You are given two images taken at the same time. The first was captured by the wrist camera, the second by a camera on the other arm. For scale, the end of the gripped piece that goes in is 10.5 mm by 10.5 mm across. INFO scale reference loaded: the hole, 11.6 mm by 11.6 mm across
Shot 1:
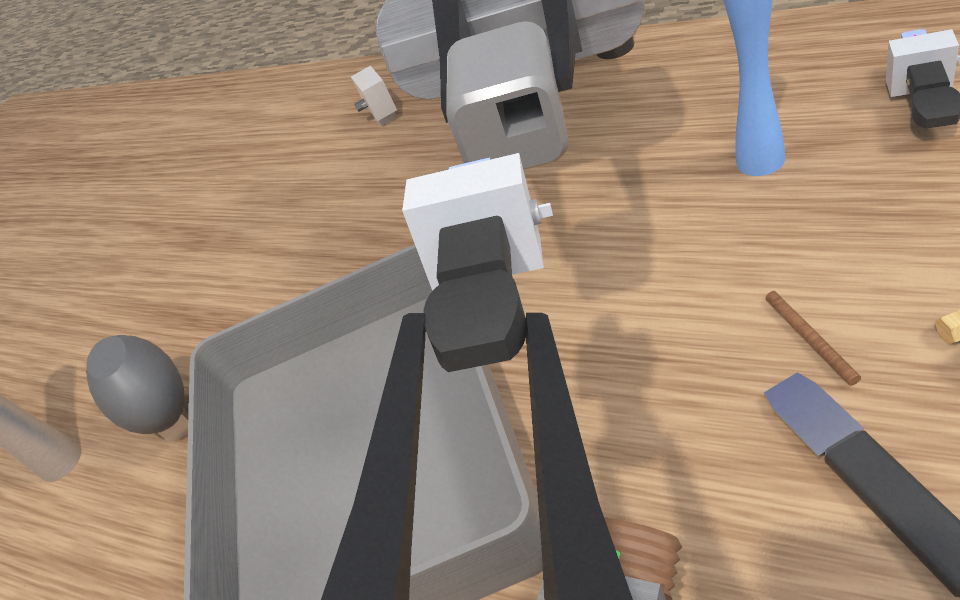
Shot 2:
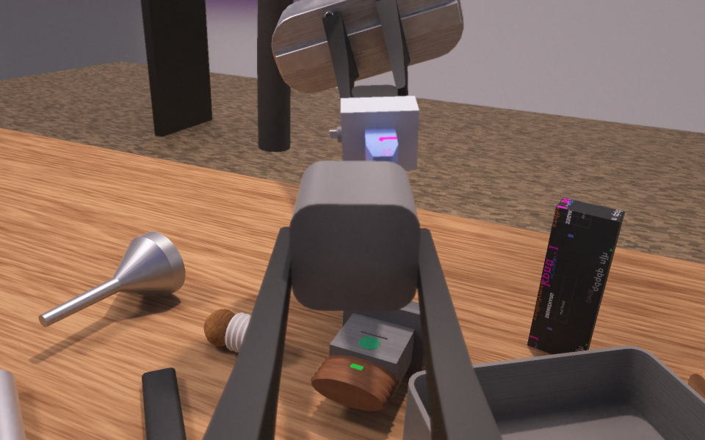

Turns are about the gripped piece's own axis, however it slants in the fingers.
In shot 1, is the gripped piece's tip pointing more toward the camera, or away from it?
away
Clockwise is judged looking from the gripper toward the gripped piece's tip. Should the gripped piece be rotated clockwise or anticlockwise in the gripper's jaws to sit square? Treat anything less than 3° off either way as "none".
clockwise
